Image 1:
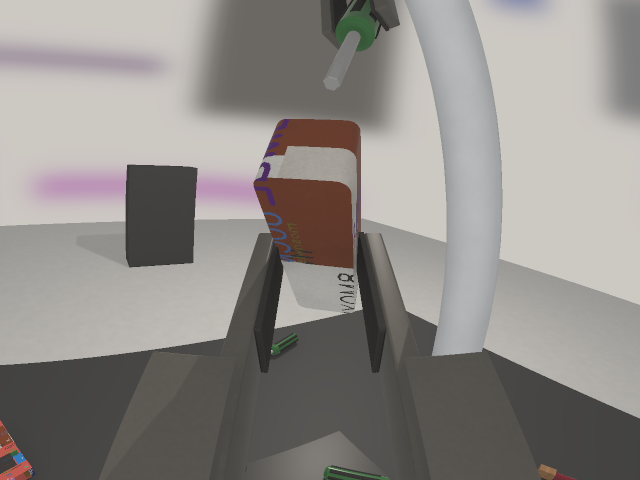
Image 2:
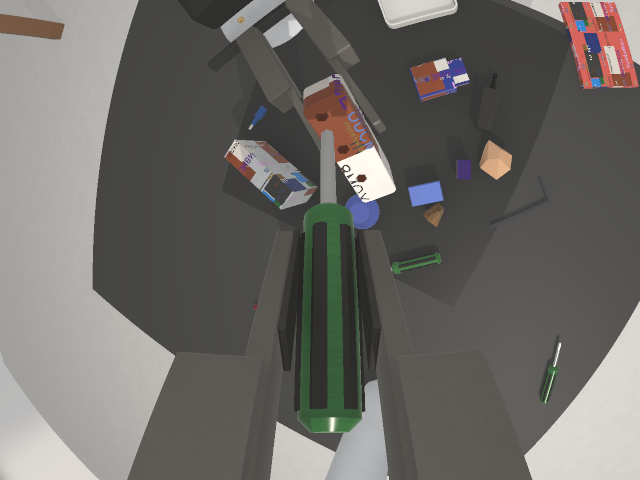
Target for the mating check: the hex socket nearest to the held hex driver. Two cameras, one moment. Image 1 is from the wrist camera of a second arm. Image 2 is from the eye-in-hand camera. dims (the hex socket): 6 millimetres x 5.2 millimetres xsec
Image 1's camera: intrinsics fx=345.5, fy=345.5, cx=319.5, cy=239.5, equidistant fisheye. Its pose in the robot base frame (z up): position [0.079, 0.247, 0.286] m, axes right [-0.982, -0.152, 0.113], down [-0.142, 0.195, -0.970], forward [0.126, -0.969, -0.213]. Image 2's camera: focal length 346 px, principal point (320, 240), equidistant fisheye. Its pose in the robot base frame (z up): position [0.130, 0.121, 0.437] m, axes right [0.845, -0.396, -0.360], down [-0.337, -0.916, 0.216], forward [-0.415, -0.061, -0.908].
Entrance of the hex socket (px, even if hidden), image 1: (334, 141)
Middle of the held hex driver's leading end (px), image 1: (331, 84)
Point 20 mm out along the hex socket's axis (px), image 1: (344, 97)
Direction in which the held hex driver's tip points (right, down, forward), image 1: [-0.24, 0.80, -0.55]
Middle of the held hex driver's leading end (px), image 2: (327, 133)
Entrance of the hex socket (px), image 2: (321, 116)
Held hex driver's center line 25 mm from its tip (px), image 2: (328, 180)
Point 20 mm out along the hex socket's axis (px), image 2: (323, 142)
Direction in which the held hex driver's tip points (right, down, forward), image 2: [0.01, -0.83, 0.56]
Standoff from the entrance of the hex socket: 21.2 mm
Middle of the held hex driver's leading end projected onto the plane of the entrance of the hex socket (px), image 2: (325, 106)
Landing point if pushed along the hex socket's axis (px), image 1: (318, 129)
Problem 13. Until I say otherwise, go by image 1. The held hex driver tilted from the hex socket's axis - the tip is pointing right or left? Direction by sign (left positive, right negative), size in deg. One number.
4
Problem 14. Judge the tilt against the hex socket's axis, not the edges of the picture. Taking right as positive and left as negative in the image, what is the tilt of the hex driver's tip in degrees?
-4°
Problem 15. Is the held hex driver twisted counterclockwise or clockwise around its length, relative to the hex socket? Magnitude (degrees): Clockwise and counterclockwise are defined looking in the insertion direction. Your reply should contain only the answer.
15° clockwise
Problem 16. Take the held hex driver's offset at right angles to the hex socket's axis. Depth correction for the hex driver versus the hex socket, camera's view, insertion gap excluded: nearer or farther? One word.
farther
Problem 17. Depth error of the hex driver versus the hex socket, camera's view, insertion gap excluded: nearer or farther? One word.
nearer
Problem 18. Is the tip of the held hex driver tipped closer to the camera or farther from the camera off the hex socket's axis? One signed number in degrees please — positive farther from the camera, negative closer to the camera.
-1
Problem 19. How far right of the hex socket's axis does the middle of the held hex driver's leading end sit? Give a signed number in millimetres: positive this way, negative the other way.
-4.5
